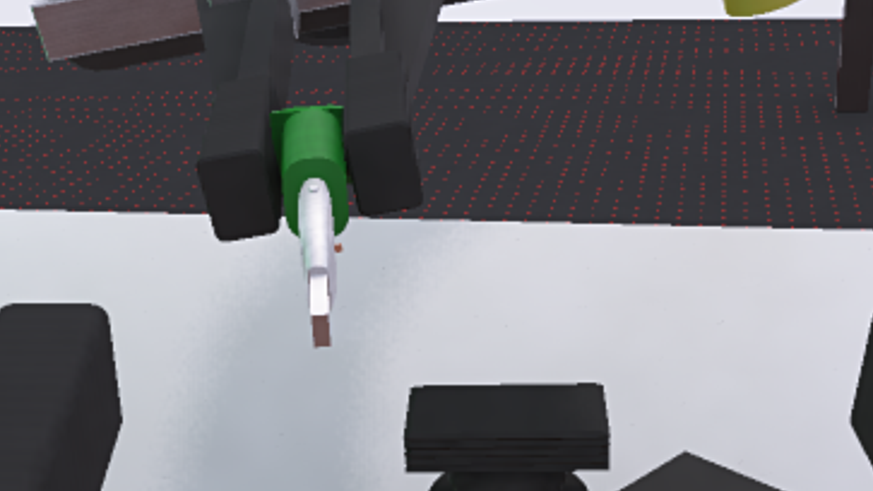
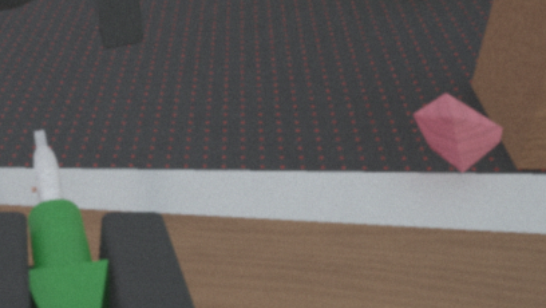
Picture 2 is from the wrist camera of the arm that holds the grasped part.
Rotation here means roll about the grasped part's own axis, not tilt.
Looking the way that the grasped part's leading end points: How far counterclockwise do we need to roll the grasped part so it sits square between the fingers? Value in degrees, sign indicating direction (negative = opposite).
-8
